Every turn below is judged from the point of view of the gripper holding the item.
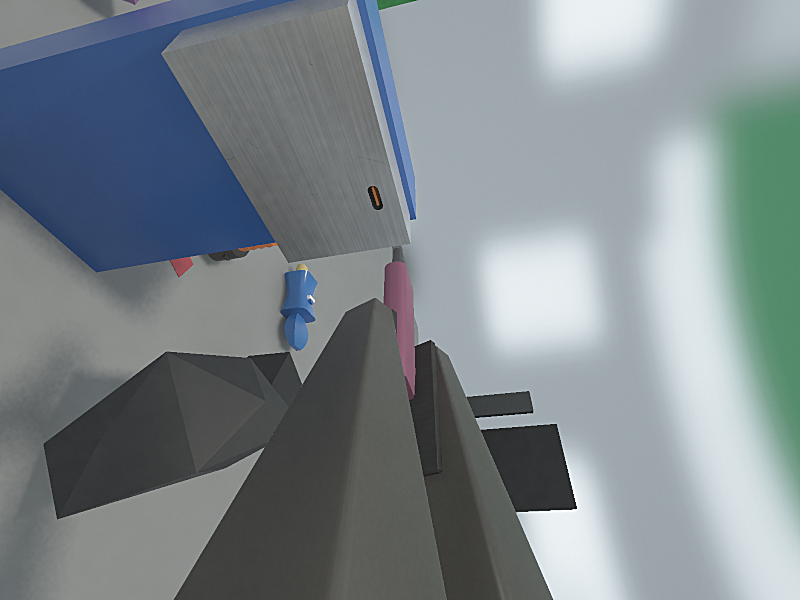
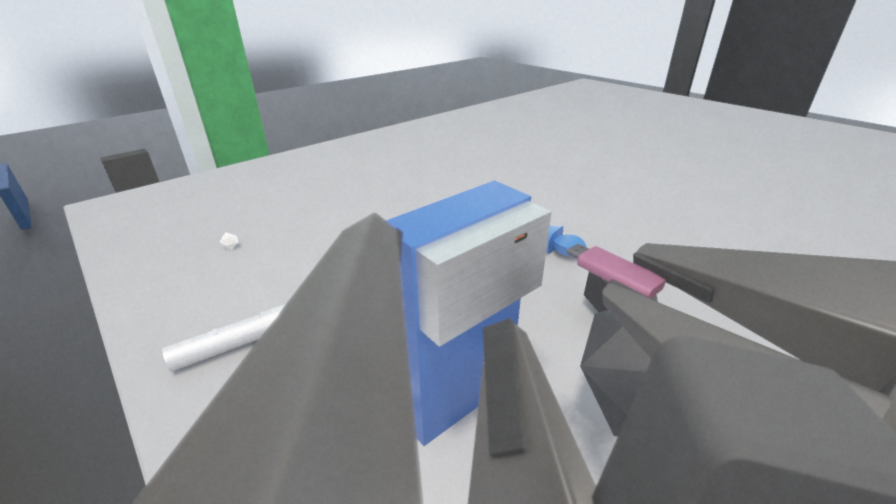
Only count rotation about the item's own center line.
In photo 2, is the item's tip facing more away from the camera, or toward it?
away
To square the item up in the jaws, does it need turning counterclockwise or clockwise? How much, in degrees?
counterclockwise, 25°
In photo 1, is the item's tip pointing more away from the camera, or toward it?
away
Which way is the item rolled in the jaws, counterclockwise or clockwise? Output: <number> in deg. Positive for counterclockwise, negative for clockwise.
-25
